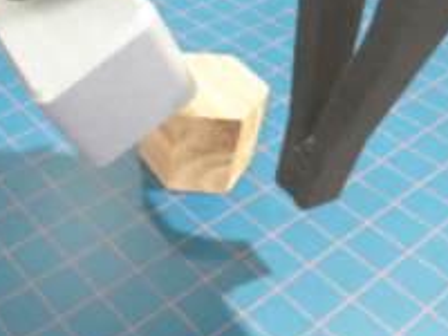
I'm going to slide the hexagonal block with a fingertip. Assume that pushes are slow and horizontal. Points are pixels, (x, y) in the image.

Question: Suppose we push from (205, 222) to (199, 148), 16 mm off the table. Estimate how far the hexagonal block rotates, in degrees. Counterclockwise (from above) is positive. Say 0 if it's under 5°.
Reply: 0
